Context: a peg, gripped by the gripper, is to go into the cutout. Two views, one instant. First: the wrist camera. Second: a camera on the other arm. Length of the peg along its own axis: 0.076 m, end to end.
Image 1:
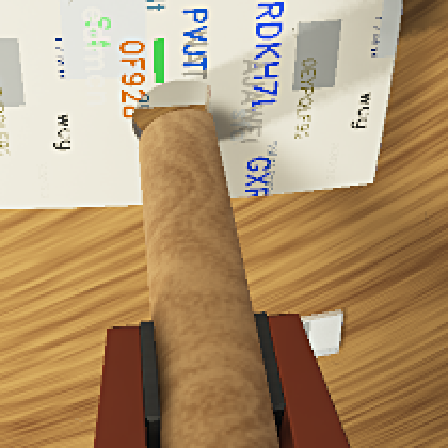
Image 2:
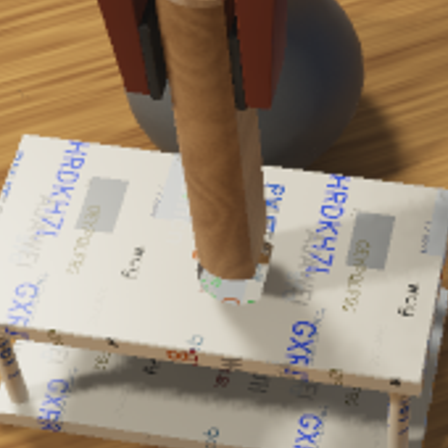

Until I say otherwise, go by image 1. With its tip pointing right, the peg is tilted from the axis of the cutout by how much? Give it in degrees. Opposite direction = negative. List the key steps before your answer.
Tip at [184, 143]
50 mm back along its center line: [214, 341]
If it were straight, that would be at [215, 341]
The difference has a component of 1.3 px left
At about 6.64 px/mm, that's 1.3 / 6.64 = 0.2 mm
Its back end leans asin(0.2 / 50) = 0° that way
Final answer: 0
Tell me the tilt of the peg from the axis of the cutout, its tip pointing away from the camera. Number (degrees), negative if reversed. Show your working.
If it were straight, the peg would be seen about 40° from end-on
It's seen about 39° from end-on
Its back end leans 40 - 39 = 1° closer to the camera, so its tip points farther from the camera
Final answer: 1
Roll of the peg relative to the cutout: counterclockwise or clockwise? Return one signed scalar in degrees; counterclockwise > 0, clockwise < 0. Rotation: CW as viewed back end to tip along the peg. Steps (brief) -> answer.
Across its tip, its midline runs from [152, 145] to [215, 141]
Matched to the cutout, that would run from [152, 145] to [215, 141]
So it's rolled about 0°
Final answer: 0
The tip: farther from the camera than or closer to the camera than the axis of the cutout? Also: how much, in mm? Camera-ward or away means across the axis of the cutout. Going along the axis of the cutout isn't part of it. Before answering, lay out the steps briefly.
Image 1: tip at [184, 143], cutout at [180, 119]
Image 2: tip at [238, 250], cutout at [240, 269]
Let g be the gap along the axis, d the offset away from image 1's camera, and s the offset to the right in image 1
s ≈ 0.1 mm
In image 1 it looks 5.0 mm out along the axis: 0.61 g + 0.79 d = 5.0
In image 2 it looks 4.1 mm out along the axis: 0.64 g - 0.76 d - 0.13 s = 4.1
Solving: g = 7.3 mm, d = 0.7 mm
Final answer: 0.7 mm farther
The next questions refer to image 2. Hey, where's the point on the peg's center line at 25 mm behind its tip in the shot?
[228, 171]
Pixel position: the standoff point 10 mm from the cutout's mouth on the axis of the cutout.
[237, 240]
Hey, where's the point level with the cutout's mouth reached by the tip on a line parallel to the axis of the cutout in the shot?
[240, 271]
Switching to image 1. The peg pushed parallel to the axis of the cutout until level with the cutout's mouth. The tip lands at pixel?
[180, 121]
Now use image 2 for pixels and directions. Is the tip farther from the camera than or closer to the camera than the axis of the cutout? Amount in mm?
0.7 mm closer
